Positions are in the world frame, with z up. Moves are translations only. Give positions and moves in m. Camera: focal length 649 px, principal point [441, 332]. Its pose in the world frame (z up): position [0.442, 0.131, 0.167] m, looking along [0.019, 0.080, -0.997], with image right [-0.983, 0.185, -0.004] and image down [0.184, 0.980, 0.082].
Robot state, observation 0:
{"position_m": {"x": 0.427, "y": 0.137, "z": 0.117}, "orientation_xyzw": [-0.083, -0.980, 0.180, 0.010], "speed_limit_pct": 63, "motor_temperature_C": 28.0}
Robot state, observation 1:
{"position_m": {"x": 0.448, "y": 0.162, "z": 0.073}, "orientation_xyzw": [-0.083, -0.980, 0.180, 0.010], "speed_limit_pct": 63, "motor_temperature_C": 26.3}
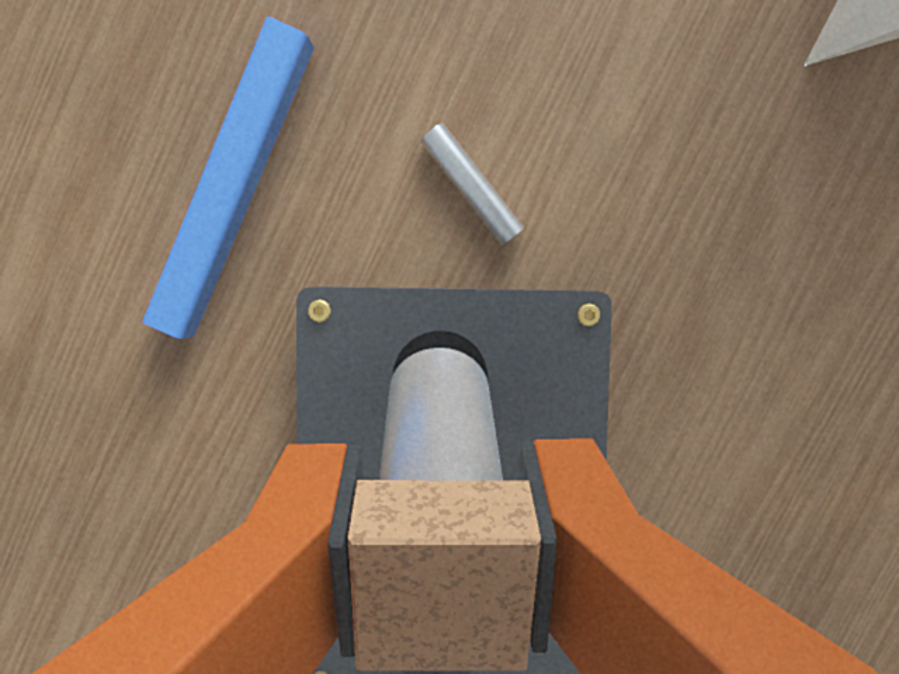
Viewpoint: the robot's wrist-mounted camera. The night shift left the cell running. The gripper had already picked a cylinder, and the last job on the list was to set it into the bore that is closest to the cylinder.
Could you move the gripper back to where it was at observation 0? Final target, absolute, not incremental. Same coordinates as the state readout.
{"x": 0.427, "y": 0.137, "z": 0.117}

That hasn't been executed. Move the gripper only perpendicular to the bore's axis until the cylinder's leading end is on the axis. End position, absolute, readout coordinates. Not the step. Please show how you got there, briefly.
Now at {"x": 0.448, "y": 0.162, "z": 0.073}
Move by {"x": 0.000, "y": 0.002, "z": 0.000}
x: 0.448 + 0.000 = 0.448
y: 0.162 + 0.002 = 0.164
z: 0.073 + 0.000 = 0.073
=> {"x": 0.448, "y": 0.164, "z": 0.073}

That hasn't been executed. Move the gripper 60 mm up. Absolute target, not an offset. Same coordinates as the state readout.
{"x": 0.448, "y": 0.162, "z": 0.133}
